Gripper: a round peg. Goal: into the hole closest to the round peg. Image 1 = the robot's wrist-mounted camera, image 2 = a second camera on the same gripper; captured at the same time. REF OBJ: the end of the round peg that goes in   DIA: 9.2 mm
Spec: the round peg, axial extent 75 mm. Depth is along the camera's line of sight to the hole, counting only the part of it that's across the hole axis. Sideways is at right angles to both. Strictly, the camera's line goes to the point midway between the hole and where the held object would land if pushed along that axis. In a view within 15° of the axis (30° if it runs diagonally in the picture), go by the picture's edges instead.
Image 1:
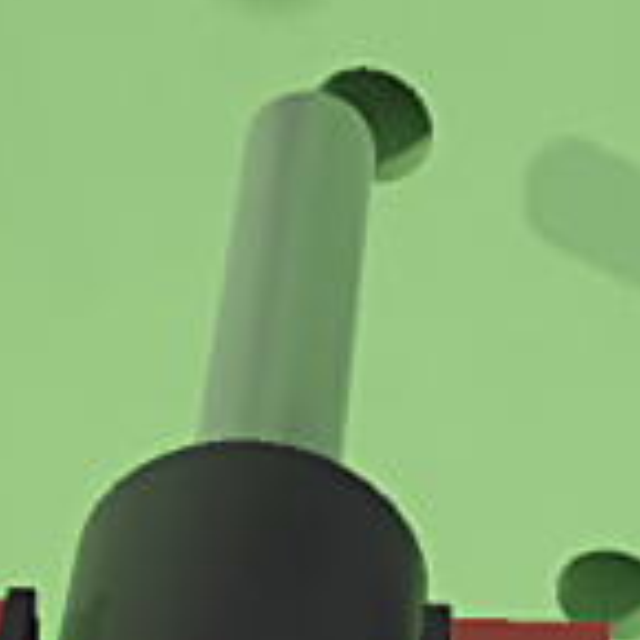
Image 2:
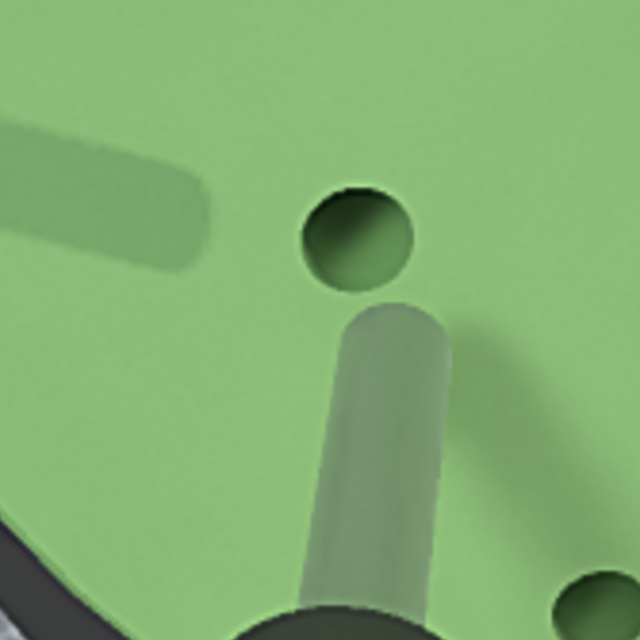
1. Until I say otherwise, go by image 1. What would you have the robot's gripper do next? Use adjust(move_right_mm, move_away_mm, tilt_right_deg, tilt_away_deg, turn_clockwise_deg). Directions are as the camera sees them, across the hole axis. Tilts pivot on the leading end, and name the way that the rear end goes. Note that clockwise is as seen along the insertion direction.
adjust(3.1, 3.3, -10, 4, 0)
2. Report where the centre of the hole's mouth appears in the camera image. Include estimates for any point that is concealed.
[370, 125]
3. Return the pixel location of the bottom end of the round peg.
[309, 150]
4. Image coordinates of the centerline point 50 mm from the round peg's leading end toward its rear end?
[250, 595]
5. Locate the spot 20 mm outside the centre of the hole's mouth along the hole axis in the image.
[301, 271]
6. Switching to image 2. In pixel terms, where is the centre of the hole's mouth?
[357, 240]
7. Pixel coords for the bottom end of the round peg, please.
[395, 353]
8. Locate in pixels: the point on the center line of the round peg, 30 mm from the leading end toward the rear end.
[367, 568]
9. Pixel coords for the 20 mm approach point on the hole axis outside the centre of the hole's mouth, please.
[384, 363]
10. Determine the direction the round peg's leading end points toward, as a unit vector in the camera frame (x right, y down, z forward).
[0.05, -0.68, 0.73]
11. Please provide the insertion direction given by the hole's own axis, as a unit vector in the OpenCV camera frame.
[-0.13, -0.67, 0.73]
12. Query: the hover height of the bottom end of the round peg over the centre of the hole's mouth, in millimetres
11.4 mm
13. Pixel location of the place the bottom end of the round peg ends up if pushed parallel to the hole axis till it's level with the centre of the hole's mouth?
[379, 285]
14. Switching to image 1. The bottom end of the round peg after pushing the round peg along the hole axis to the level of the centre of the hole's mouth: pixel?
[348, 70]
